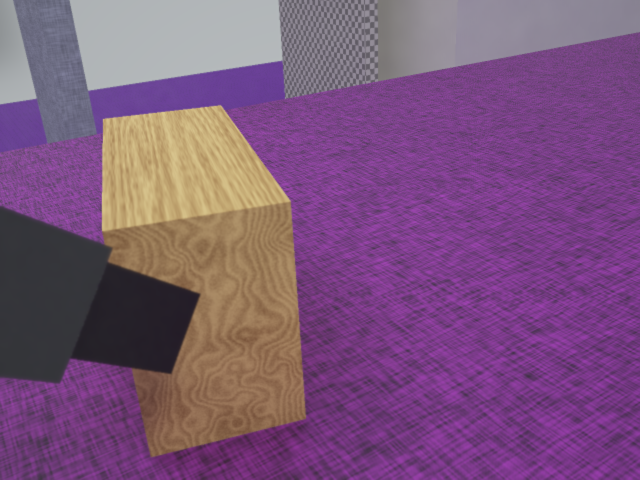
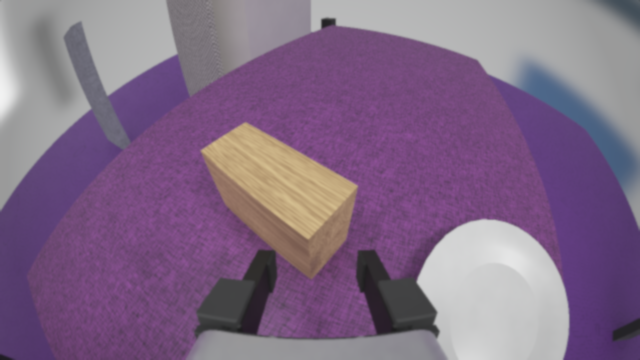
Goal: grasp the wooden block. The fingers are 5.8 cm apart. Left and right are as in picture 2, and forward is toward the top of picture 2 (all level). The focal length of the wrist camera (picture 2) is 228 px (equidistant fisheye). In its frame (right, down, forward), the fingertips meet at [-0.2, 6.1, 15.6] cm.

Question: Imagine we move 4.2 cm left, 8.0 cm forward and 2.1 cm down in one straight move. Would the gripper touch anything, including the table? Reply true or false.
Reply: true
